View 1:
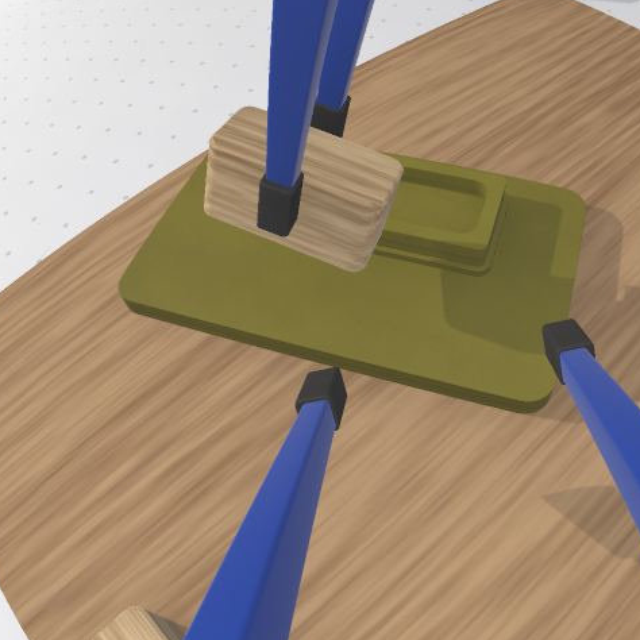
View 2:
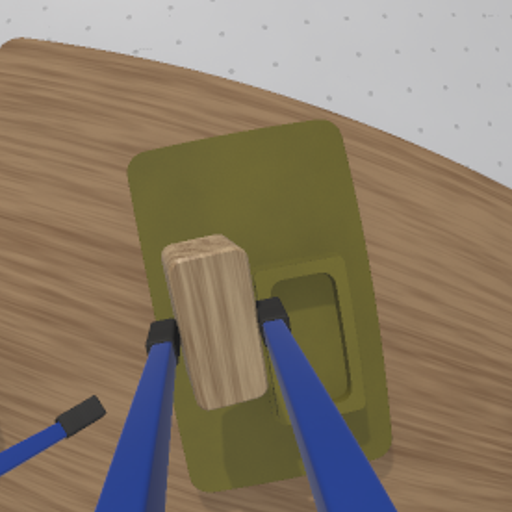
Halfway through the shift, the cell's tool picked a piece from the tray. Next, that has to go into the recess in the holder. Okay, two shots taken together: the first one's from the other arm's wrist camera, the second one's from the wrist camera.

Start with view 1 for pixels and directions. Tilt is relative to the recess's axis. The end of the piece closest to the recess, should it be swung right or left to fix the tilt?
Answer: It should be swung right.
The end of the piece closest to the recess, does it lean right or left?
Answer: It leans left.
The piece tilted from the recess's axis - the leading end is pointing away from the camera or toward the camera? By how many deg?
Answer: 3° toward
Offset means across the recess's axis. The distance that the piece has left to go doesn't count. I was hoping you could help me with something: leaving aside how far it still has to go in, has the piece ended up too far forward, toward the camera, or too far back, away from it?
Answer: forward
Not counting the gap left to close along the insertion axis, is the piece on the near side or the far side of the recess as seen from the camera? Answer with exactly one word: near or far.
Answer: near
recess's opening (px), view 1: (406, 193)
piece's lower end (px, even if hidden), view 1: (293, 220)
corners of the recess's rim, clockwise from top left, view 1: (346, 156), (490, 183), (473, 236), (319, 205)
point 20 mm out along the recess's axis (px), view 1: (405, 148)
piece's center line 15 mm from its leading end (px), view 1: (301, 181)
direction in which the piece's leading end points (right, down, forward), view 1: [-0.29, 0.60, 0.75]
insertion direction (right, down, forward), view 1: [0.00, 0.55, 0.84]
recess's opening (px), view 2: (312, 342)
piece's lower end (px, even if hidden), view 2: (206, 308)
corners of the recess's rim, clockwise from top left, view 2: (268, 282), (333, 270), (353, 399), (290, 412)
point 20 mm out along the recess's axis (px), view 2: (323, 351)
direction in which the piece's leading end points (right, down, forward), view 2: [-0.16, -0.29, 0.94]
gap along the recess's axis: 18 mm
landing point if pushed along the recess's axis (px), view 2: (208, 304)
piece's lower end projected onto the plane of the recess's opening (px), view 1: (302, 260)
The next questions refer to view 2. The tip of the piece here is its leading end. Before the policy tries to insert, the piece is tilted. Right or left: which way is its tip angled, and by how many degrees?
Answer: Left, 12 degrees
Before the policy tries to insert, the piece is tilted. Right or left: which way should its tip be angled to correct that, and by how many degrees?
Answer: Right, 12 degrees
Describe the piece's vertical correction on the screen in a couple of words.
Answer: Move it down
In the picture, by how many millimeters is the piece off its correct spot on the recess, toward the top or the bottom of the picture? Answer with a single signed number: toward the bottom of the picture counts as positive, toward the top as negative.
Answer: -15 mm
